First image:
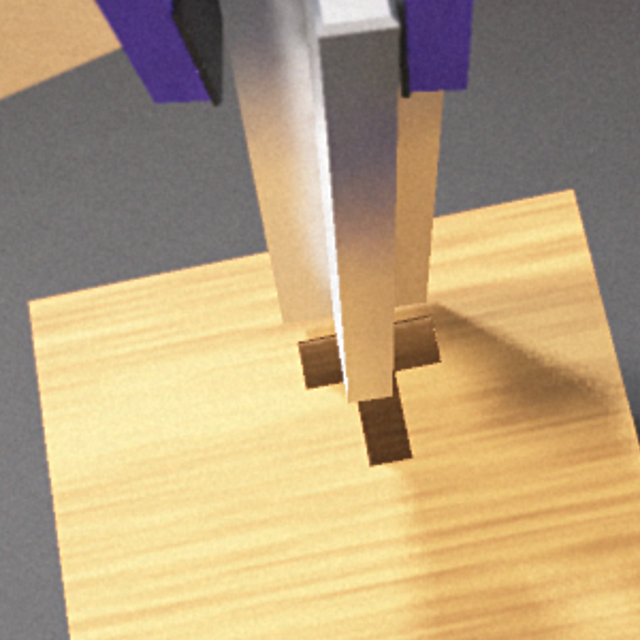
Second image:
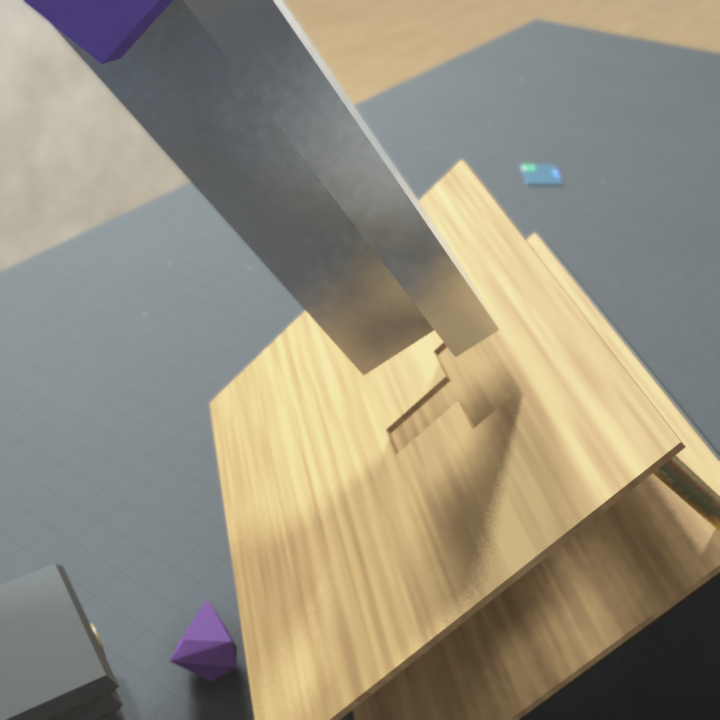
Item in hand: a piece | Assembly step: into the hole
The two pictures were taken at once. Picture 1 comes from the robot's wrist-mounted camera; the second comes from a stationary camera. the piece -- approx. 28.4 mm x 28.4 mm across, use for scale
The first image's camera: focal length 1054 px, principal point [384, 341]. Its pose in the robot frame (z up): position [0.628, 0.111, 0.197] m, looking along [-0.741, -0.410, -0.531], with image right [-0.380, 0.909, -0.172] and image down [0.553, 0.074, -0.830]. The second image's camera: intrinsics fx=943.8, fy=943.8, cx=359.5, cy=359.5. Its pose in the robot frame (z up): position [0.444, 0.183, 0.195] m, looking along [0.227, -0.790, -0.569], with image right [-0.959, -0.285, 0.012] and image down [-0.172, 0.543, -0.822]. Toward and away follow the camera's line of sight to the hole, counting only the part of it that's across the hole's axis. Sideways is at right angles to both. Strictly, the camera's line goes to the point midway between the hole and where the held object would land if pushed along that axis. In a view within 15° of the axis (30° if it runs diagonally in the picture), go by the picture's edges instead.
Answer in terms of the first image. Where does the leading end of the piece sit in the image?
[358, 334]
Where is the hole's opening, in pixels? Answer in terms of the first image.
[377, 394]
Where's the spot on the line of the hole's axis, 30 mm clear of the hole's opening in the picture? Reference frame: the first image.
[368, 364]
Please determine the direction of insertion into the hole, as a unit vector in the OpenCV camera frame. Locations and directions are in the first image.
[0.05, 0.23, 0.97]
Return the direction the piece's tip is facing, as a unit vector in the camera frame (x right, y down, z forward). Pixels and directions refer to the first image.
[0.00, 0.42, 0.91]
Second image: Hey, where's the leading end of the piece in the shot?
[417, 328]
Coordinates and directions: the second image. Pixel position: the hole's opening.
[438, 400]
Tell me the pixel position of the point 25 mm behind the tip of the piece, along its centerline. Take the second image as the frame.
[355, 248]
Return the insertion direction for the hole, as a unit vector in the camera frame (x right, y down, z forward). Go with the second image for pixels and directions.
[0.67, 0.51, 0.53]
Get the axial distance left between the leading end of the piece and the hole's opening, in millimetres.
17
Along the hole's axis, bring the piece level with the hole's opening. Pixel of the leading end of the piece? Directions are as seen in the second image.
[468, 369]
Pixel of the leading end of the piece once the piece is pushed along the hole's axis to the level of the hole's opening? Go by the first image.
[364, 353]
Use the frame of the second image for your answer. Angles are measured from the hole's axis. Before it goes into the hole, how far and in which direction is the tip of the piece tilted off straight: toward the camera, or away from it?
8° away from the camera
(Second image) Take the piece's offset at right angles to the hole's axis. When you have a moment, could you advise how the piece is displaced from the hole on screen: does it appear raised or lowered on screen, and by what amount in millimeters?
Raised, 9 mm
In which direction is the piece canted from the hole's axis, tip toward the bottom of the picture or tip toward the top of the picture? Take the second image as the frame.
Down
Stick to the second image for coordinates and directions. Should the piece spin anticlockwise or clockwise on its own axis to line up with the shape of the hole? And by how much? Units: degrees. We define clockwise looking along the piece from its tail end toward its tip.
1° anticlockwise
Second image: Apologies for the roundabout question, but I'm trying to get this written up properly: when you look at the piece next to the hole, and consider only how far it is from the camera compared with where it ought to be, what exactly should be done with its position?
Move it farther from the camera
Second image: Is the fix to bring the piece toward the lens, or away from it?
Away from the lens, 2 mm.
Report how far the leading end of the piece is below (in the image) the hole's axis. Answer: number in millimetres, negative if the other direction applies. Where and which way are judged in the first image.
-9
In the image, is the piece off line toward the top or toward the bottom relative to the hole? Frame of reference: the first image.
Toward the top
